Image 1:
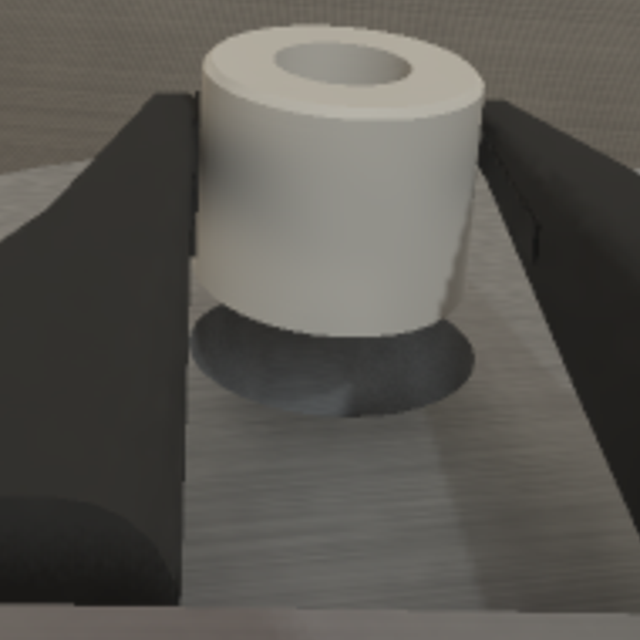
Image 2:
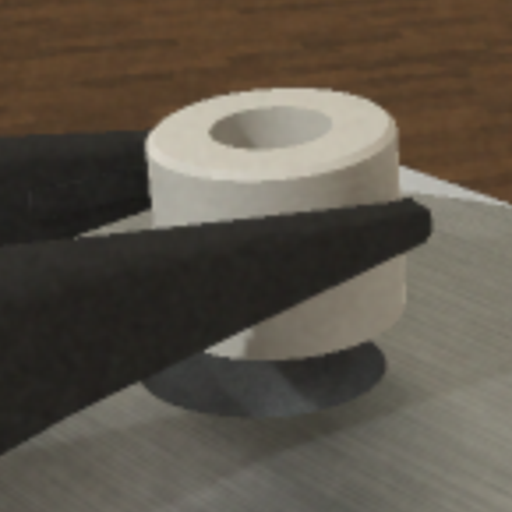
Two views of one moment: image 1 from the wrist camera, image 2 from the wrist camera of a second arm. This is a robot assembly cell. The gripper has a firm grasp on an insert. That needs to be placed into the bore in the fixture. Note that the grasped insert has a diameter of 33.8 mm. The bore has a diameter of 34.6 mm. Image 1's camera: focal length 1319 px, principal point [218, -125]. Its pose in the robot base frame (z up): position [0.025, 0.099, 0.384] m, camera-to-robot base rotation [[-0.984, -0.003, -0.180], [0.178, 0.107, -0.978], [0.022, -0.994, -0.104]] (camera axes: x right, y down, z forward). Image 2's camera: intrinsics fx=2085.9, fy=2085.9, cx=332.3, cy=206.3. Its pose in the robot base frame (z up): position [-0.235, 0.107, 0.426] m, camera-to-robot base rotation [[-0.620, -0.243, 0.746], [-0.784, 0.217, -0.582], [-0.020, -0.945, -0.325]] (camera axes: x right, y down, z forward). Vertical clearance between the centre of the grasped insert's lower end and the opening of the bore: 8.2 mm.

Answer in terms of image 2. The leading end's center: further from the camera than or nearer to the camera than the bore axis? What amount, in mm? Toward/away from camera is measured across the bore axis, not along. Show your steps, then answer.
Image 2: leading end at [284, 305], bore at [262, 365]
Image 1: leading end at [328, 267], bore at [330, 344]
Let g be the gap along the axis, d the offset away from image 2's camera, and s the offset to the right in image 2
s ≈ 3.3 mm
In image 2 it looks 8.2 mm out along the axis: 0.92 g + 0.4 d = 8.2
In image 1 it looks -0.6 mm across the axis (right is positive): -0.94 d + 0.34 s = -0.6
Solving: g = 8.1 mm, d = 1.8 mm
So: 1.8 mm further
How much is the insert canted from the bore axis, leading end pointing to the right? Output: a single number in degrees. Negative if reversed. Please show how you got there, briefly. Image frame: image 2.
Leading end at [284, 305]
20 mm back along its center line: [274, 171]
If it were straight, that would be at [280, 168]
The difference has a component of 6.4 px to the left
At about 7.37 px/mm, that's 6.4 / 7.37 = 0.9 mm
Its back end leans asin(0.9 / 20) = 3° that way, so its leading end points to the right
So: 3
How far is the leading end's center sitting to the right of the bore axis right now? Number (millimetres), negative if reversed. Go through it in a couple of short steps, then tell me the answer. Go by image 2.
Leading end at [284, 305], bore at [262, 365]
Gap along the axis ≈ 8.2 mm
Pushed straight in, it lands at [286, 359]
Its miss has a component of 23.7 px to the right
Scale that way ≈ 7.15 px/mm
Offset = 23.7 / 7.15 = 3.3 mm
So: 3.3
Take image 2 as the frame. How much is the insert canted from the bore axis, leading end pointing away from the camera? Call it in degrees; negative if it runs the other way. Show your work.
Leading end at [284, 305]
20 mm back along its center line: [274, 171]
If it were straight, that would be at [280, 168]
The difference has a component of 2.5 px nearer to the camera
At about 2.27 px/mm, that's 2.5 / 2.27 = 1.1 mm
Its back end leans asin(1.1 / 20) = 3° that way, so its leading end points further from the camera
So: 3
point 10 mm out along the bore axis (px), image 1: [333, 265]
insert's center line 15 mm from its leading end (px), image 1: [336, 152]
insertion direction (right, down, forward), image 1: [-0.02, 0.99, 0.10]
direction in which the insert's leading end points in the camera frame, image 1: [-0.05, 0.98, 0.17]
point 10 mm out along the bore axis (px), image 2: [260, 298]
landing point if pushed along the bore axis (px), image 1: [326, 330]
